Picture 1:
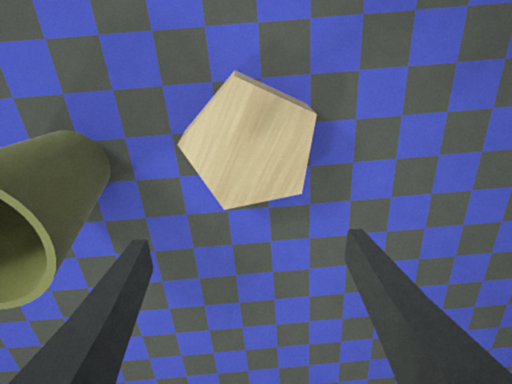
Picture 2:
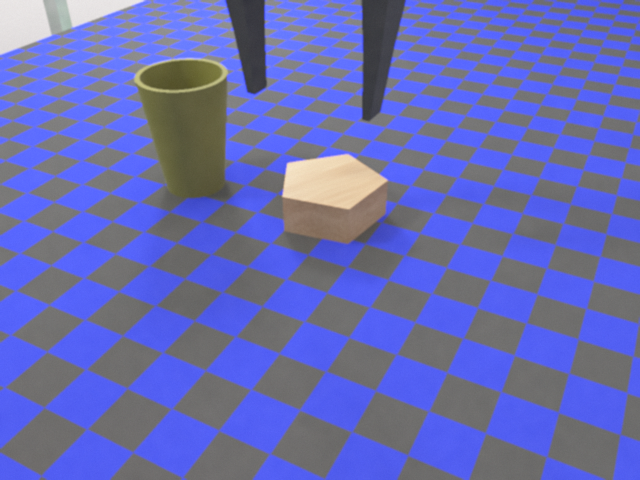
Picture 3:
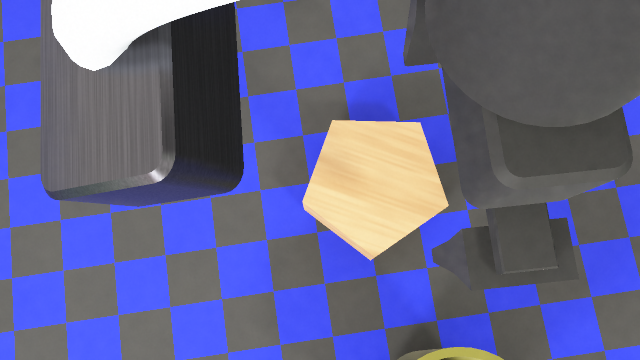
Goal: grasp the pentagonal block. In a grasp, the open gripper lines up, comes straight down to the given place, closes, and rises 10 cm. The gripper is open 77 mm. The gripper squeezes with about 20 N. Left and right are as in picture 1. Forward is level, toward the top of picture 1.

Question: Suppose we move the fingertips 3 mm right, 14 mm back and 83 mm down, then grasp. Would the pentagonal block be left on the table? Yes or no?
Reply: No

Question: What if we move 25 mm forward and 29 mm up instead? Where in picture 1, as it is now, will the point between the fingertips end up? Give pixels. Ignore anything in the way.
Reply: (251, 236)

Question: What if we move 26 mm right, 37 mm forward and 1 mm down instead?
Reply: (322, 157)

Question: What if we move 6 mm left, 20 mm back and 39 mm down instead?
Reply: (236, 236)

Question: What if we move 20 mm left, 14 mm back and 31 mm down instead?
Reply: (207, 234)
